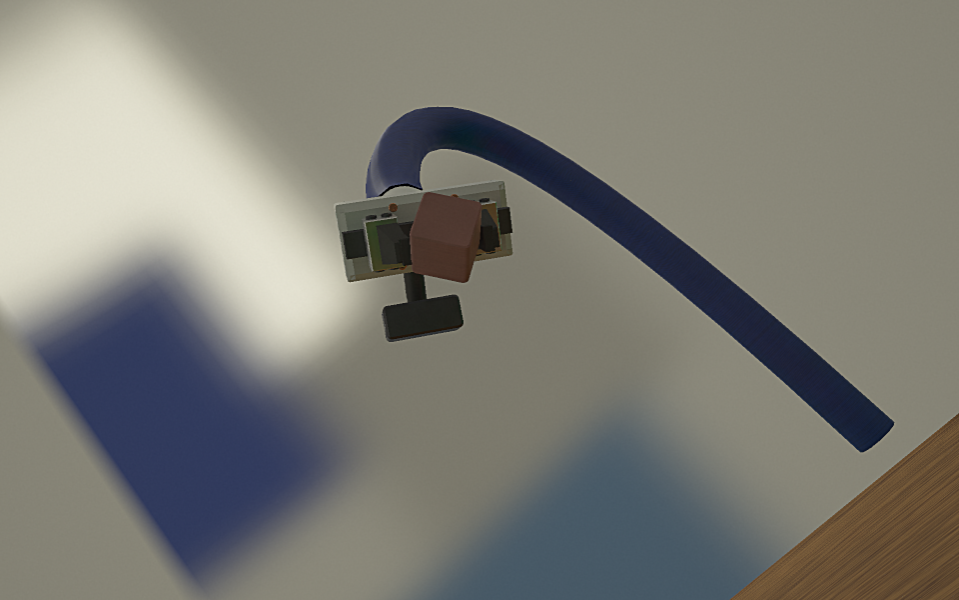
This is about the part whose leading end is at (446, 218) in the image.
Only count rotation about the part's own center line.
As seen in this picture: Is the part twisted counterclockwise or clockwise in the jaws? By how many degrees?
27 deg clockwise
